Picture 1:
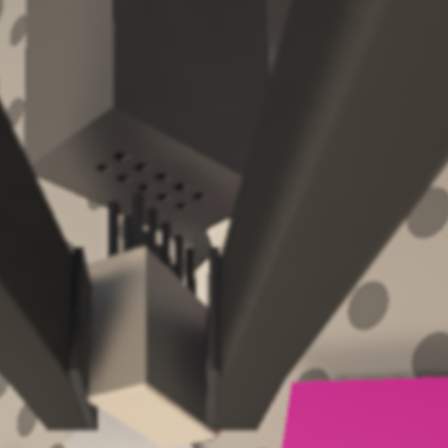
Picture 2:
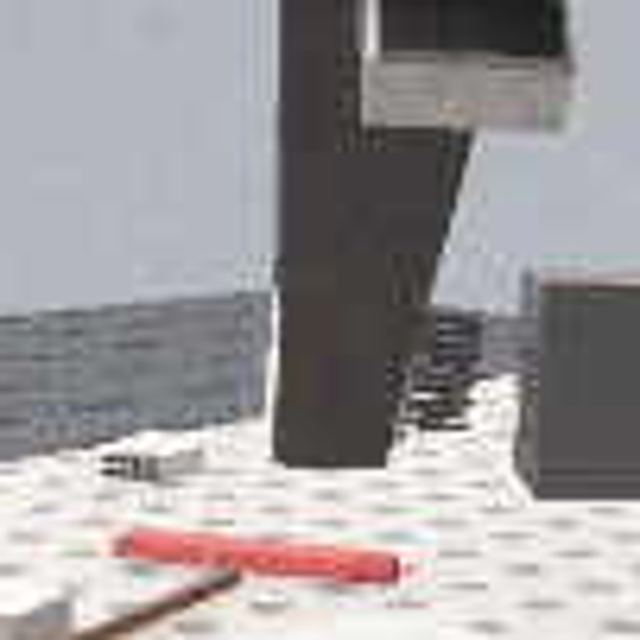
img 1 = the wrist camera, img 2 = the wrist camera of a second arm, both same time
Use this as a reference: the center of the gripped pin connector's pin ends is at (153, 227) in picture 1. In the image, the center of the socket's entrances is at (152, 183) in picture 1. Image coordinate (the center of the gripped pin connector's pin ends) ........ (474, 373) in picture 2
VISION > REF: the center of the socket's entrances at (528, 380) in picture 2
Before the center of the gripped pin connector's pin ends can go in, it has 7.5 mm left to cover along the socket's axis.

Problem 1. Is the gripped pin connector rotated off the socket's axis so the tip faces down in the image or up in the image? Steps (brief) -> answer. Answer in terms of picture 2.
Tip at (474, 373)
20 mm back along its center line: (324, 366)
If it were straight, that would be at (323, 372)
The difference has a component of 6.4 px up in the image
At about 7.68 px/mm, that's 6.4 / 7.68 = 0.8 mm
Its tail end leans asin(0.8 / 20) = 2° that way, so its tip points down in the image
So: down

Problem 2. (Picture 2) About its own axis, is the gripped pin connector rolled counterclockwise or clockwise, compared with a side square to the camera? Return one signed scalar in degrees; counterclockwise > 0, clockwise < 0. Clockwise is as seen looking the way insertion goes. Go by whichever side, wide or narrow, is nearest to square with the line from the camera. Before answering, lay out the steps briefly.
Across its tip, its midline runs from (467, 423) to (482, 323)
Square to the camera, that would run from (472, 430) to (477, 317)
So it's rolled about 28° clockwise
So: -28

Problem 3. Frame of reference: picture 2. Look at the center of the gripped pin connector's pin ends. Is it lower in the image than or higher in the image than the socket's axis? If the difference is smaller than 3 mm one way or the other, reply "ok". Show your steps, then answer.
Tip at (474, 373), socket at (528, 380)
Gap along the axis ≈ 7.5 mm
Pushed straight in, it lands at (530, 374)
Its miss has a component of 6.7 px up in the image
Scale that way ≈ 7.47 px/mm
Offset = 6.7 / 7.47 = 0.9 mm
So: ok

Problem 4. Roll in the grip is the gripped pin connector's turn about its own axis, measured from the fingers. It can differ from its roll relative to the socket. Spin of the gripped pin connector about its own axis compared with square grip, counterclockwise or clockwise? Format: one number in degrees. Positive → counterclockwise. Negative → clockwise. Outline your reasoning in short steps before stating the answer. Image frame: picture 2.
Across its tip, its midline runs from (467, 423) to (482, 323)
Square in the fingers, that would run from (464, 405) to (485, 340)
So it's rolled about 27° counterclockwise
So: +27

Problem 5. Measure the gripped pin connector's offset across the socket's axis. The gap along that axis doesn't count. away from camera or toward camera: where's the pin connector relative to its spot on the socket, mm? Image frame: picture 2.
toward camera, 1.6 mm

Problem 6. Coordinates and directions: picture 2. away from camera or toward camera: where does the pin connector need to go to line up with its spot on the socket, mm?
away from camera, 1.6 mm

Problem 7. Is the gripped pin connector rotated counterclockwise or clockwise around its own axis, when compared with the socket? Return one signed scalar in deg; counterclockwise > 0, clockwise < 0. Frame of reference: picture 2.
-19
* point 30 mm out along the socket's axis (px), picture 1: (155, 398)
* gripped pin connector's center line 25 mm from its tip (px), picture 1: (155, 407)
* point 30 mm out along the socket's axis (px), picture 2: (303, 379)
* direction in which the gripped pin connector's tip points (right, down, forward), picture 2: [0.97, 0.03, 0.24]
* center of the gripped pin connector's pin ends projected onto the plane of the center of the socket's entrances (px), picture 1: (153, 175)

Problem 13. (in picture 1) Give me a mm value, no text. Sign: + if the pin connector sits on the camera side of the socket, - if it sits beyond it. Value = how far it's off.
1.8

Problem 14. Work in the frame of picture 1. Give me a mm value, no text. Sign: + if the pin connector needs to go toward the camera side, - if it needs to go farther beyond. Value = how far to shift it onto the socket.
-1.8

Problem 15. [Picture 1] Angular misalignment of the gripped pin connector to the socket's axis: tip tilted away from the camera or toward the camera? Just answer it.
away

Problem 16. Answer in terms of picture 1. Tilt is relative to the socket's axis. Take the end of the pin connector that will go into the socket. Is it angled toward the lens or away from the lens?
Away from the lens
